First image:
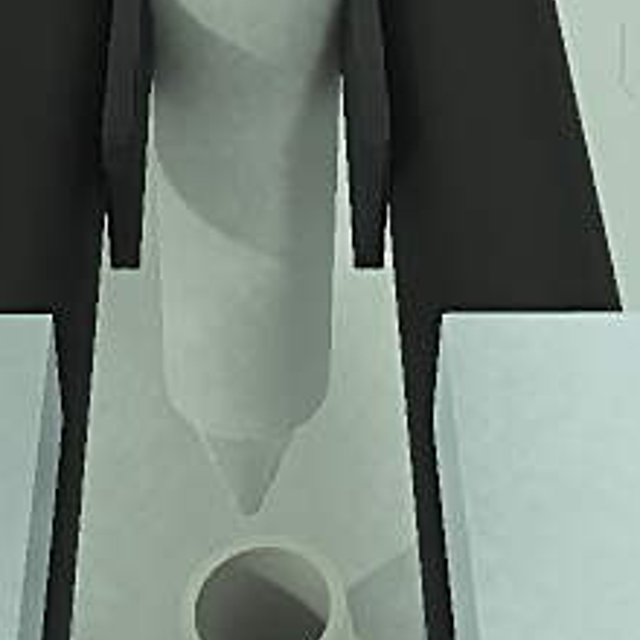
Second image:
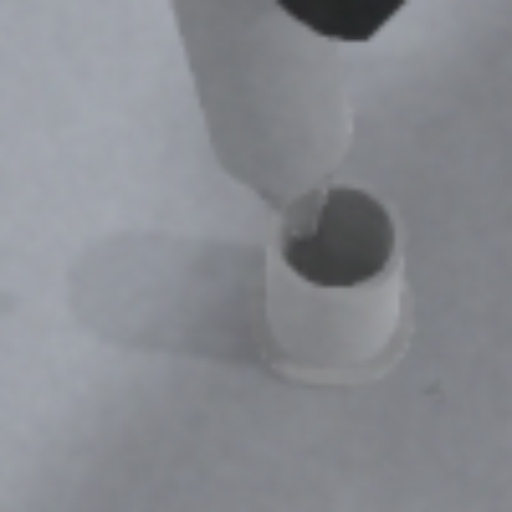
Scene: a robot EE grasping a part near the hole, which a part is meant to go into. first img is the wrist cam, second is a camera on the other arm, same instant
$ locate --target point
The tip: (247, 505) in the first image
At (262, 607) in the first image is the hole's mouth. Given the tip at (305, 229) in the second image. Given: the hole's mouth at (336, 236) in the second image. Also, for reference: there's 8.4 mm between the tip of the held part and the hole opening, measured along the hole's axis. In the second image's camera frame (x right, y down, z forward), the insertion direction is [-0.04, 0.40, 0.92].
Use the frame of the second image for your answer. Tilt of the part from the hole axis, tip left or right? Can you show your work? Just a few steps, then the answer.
Tip at (305, 229)
30 mm back along its center line: (263, 54)
If it were straight, that would be at (310, 70)
The difference has a component of 48.2 px left
At about 10.82 px/mm, that's 48.2 / 10.82 = 4.5 mm
Its back end leans asin(4.5 / 30) = 9° that way, so its tip points right
Final answer: Right
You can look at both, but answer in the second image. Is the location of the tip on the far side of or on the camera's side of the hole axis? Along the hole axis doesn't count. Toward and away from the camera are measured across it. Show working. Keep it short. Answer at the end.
The second image: tip at (305, 229), hole at (336, 236)
The first image: tip at (247, 505), hole at (262, 607)
Let g be the gap along the axis, d the offset away from the second image's camera, and s the offset to the right in the second image
s ≈ -3.3 mm
In the second image it looks 0.5 mm out along the axis: 0.48 g + 0.87 d + 0.01 s = 0.5
In the first image it looks 8.8 mm out along the axis: 0.53 g - 0.76 d - 0.37 s = 8.8
Solving: g = 8.5 mm, d = -4.1 mm
Final answer: Camera's side
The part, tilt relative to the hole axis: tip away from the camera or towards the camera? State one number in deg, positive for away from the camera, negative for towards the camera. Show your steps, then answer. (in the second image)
Tip at (305, 229)
30 mm back along its center line: (263, 54)
If it were straight, that would be at (310, 70)
The difference has a component of 16.6 px away from the camera
At about 9.19 px/mm, that's 16.6 / 9.19 = 1.8 mm
Its back end leans asin(1.8 / 30) = 3° that way, so its tip points towards the camera
Final answer: -3
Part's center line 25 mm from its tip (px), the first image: (247, 313)
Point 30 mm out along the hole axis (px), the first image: (206, 405)
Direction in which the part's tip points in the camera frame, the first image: [0.01, 0.79, 0.61]
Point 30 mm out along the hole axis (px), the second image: (344, 84)
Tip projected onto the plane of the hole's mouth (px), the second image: (304, 267)
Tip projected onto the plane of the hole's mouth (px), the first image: (261, 557)
